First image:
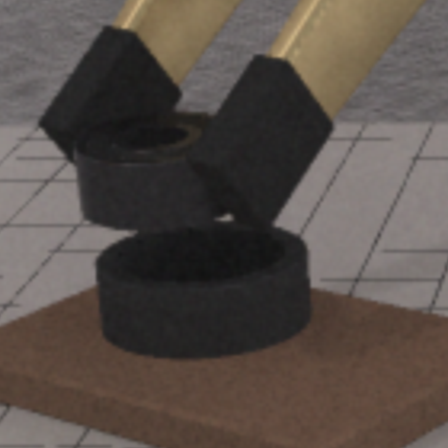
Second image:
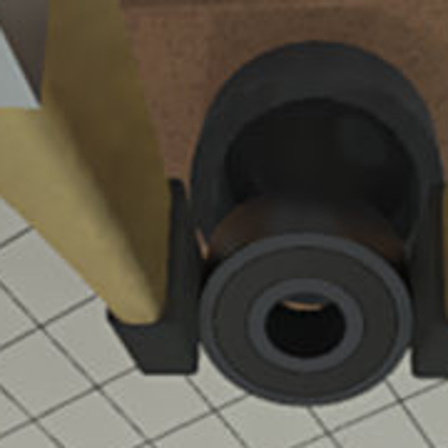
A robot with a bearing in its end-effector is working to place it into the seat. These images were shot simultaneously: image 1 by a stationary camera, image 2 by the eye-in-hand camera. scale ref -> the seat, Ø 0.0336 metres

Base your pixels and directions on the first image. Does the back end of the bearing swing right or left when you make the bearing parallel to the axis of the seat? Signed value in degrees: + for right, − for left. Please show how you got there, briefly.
Leading end at [163, 201]
10 mm back along its center line: [158, 153]
If it were straight, that would be at [159, 152]
The difference has a component of 0.8 px left
At about 5.16 px/mm, that's 0.8 / 5.16 = 0.2 mm
Its back end leans asin(0.2 / 10) = 1° that way, so its leading end points right
So: 1

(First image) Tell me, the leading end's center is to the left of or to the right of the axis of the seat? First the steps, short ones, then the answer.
Leading end at [163, 201], seat at [201, 253]
Gap along the axis ≈ 12.5 mm
Pushed straight in, it lands at [169, 262]
Its miss has a component of 32.7 px left
Scale that way ≈ 5.03 px/mm
Offset = 32.7 / 5.03 = 6.5 mm
So: Left

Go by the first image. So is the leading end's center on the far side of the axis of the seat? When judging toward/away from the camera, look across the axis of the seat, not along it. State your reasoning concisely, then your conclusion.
The first image: leading end at [163, 201], seat at [201, 253]
The second image: leading end at [306, 277], seat at [317, 199]
Let g be the gap along the axis, d the offset away from the first image's camera, and s the offset to the right in the first image
s ≈ -6.5 mm
In the first image it looks 10.6 mm out along the axis: 0.95 g + 0.32 d = 10.6
In the second image it looks -1.3 mm across the axis (right is positive): -0.75 d + 0.67 s = -1.3
Solving: g = 12.5 mm, d = -4.1 mm
So: No
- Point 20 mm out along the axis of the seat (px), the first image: [193, 156]
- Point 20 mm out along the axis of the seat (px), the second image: [314, 259]
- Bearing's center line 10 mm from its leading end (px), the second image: [305, 313]
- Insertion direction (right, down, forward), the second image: [0.01, -0.62, 0.78]
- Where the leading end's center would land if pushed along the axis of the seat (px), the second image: [308, 239]

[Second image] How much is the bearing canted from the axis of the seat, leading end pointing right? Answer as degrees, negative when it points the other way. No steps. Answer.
-1

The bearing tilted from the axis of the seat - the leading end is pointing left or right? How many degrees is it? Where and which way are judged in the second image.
Left, 1°
